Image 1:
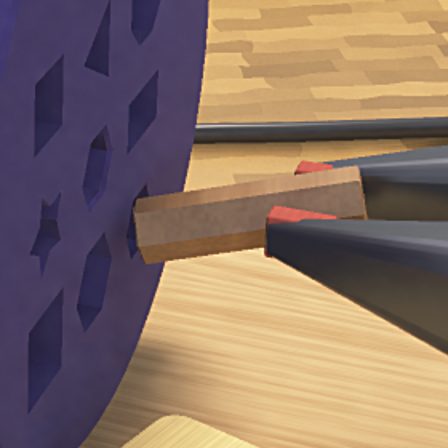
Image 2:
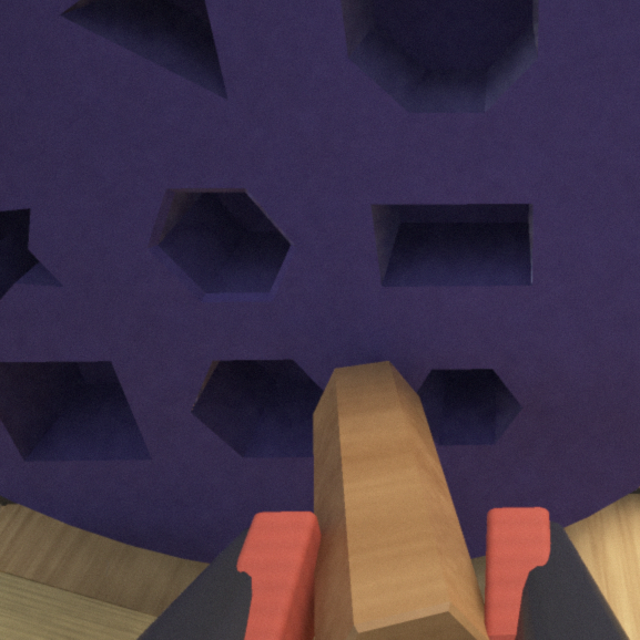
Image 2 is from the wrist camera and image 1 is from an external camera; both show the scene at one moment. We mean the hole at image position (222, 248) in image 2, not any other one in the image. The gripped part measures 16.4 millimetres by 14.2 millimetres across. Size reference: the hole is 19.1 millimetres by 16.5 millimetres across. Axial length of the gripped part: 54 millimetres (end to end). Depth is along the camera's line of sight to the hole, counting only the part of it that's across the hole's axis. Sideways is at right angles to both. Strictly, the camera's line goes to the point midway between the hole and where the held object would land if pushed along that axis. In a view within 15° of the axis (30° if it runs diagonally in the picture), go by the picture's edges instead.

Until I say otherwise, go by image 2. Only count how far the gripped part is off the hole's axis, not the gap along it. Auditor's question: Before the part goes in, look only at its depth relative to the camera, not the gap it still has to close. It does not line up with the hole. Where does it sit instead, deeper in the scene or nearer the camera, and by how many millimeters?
Deeper in the scene, 14 mm

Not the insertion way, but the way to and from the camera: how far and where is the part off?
14 mm too far from the camera

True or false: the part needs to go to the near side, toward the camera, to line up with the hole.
True

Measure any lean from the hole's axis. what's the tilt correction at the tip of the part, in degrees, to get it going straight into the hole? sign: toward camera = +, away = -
+19°

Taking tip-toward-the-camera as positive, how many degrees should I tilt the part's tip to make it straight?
19 degrees

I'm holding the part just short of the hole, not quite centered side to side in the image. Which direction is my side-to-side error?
Rightward.

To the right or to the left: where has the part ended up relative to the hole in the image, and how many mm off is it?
To the right, 28 mm

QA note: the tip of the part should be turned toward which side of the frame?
Right
